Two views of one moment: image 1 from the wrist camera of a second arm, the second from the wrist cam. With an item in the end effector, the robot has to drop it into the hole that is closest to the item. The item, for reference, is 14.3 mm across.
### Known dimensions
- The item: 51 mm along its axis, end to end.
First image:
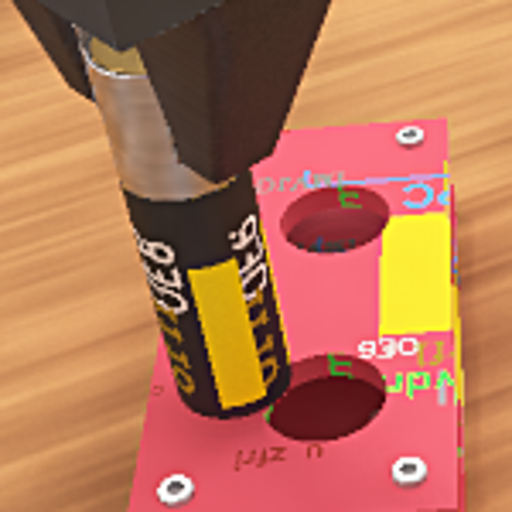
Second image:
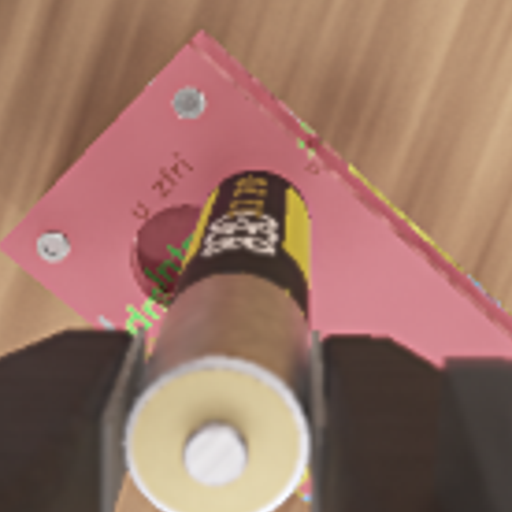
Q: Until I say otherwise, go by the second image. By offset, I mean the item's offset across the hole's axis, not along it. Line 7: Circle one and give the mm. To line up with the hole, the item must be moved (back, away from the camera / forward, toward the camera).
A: Back, away from the camera, 8 mm

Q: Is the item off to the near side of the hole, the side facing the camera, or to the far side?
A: near

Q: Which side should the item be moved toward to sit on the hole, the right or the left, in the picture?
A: left
